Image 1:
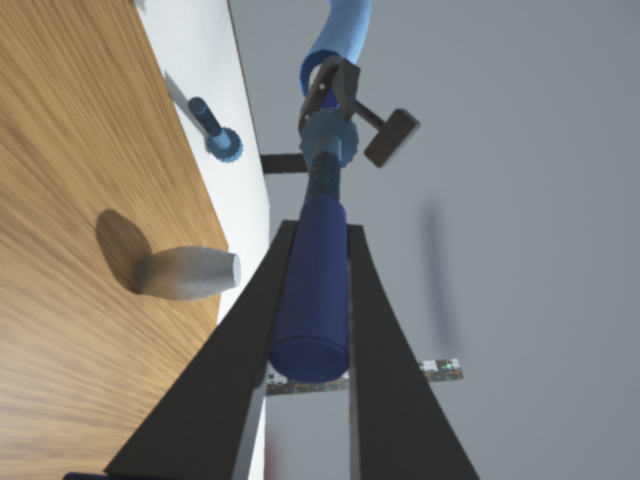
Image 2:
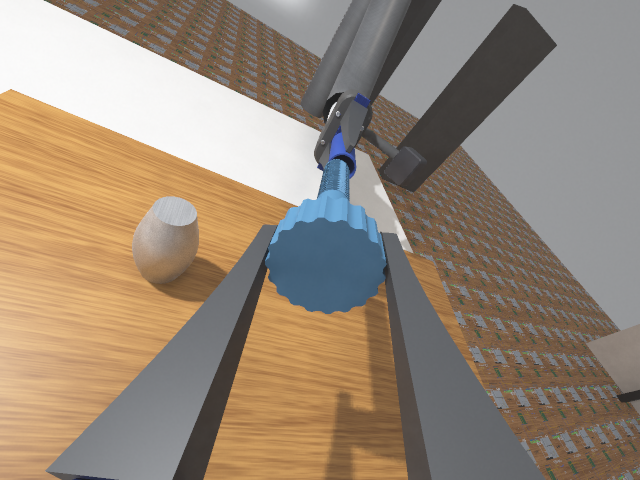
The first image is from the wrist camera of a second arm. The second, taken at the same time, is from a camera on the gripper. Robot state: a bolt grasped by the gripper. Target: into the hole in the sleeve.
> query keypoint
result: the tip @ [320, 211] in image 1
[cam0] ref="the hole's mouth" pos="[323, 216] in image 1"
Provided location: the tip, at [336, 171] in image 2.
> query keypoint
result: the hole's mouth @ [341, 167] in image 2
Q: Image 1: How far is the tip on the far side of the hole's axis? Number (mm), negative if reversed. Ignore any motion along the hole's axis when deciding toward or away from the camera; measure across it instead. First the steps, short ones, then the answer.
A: Image 1: tip at [320, 211], hole at [323, 216]
Image 2: tip at [336, 171], hole at [341, 167]
Let g be the gap along the axis, d the offset away from image 1's camera, and s the offset to the right in image 1
s ≈ -1.5 mm
In image 1 it looks 2.5 mm out along the axis: 0.56 g - 0.83 d - 0.01 s = 2.5
In image 2 it looks -3.9 mm across the axis (right is positive): -0.9 d + 0.44 s = -3.9
Solving: g = 9.8 mm, d = 3.6 mm
Final answer: +3.6
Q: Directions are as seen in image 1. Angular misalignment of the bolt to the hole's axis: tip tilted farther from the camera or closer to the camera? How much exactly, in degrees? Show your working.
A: Tip at [320, 211]
50 mm back along its center line: [325, 171]
If it were straight, that would be at [325, 170]
The difference has a component of 0.9 px farther from the camera
At about 1.41 px/mm, that's 0.9 / 1.41 = 0.6 mm
Its back end leans asin(0.6 / 50) = 1° that way, so its tip points closer to the camera
Final answer: 1° closer
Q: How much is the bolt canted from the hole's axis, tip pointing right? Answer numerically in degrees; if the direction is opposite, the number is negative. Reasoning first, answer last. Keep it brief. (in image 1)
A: Tip at [320, 211]
50 mm back along its center line: [325, 171]
If it were straight, that would be at [325, 170]
The difference has a component of 0.5 px right
At about 1.51 px/mm, that's 0.5 / 1.51 = 0.3 mm
Its back end leans asin(0.3 / 50) = 0° that way
Final answer: 0
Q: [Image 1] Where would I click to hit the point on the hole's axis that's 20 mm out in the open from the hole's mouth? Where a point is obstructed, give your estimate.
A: [325, 196]
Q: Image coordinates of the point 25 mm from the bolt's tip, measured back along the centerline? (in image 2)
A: [335, 183]
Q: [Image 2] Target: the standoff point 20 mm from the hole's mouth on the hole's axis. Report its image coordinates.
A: [341, 176]
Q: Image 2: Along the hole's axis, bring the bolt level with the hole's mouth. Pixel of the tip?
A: [336, 167]
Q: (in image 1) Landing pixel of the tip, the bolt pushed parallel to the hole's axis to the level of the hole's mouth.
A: [319, 222]
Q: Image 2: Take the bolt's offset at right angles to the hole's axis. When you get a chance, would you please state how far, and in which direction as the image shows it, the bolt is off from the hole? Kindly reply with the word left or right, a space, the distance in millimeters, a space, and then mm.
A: left 3.9 mm
